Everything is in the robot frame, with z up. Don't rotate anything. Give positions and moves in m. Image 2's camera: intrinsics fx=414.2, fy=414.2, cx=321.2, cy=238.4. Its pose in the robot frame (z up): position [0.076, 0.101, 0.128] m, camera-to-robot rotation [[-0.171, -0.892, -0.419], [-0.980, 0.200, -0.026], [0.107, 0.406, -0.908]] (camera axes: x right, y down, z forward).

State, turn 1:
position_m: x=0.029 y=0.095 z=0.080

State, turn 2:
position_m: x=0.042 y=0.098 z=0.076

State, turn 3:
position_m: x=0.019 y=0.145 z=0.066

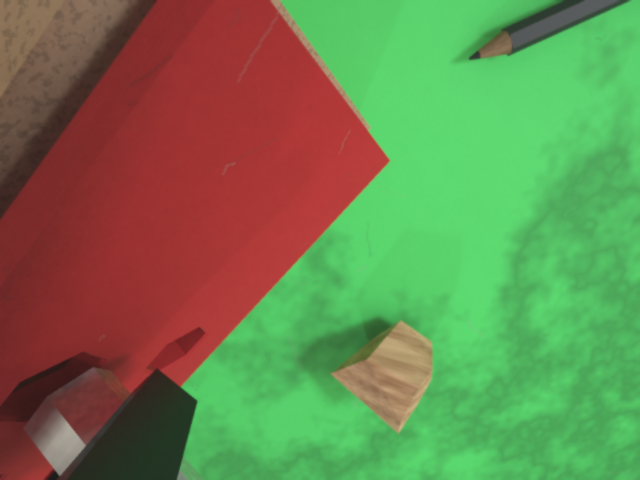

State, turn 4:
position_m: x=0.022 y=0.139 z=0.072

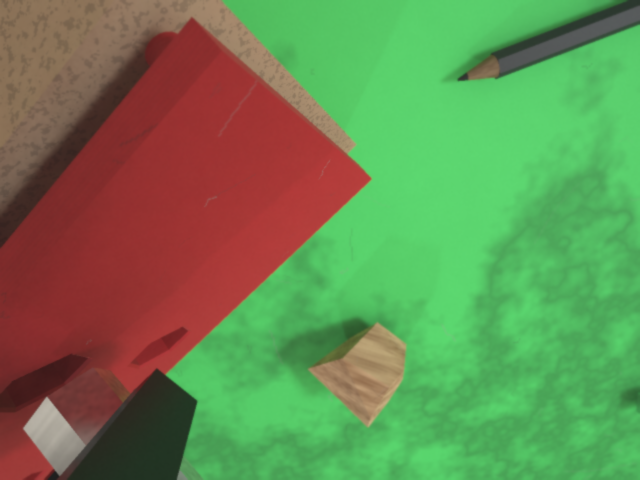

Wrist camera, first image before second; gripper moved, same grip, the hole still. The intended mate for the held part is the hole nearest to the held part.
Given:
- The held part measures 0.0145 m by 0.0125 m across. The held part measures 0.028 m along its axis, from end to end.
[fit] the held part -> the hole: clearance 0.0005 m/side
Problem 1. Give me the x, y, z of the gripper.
x=0.022 y=0.139 z=0.072

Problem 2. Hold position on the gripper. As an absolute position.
x=0.022 y=0.139 z=0.072
